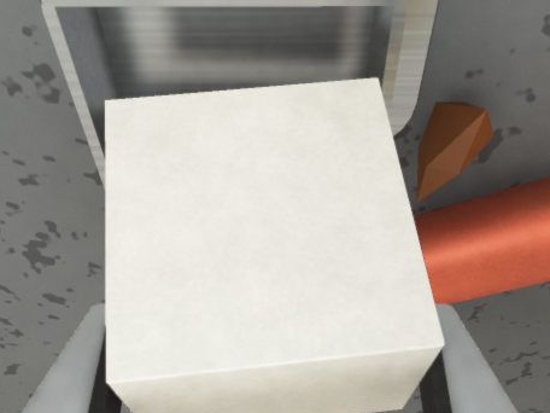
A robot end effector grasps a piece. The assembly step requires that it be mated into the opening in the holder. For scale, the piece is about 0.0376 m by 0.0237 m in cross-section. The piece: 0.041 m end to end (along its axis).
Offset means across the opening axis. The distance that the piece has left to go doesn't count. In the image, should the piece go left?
Yes
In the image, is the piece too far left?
No
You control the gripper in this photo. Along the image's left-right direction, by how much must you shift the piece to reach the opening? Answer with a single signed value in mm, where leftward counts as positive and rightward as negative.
+2.6 mm
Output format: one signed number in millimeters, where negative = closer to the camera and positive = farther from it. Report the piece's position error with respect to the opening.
2.6
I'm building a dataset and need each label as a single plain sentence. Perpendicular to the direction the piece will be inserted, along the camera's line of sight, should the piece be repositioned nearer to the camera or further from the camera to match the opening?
It should be repositioned nearer to the camera.
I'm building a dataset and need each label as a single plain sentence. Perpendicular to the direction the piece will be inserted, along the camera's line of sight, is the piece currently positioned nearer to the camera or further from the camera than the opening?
It is positioned further from the camera.
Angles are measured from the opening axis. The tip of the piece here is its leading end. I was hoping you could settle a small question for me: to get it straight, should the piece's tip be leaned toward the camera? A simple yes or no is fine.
No
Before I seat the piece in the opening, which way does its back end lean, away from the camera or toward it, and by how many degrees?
Away from the camera, by 8.7 degrees.
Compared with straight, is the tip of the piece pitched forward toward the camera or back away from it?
The tip is pitched forward toward the camera.
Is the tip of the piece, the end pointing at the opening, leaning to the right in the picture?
No
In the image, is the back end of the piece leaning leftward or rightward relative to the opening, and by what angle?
Rightward, 8.1°
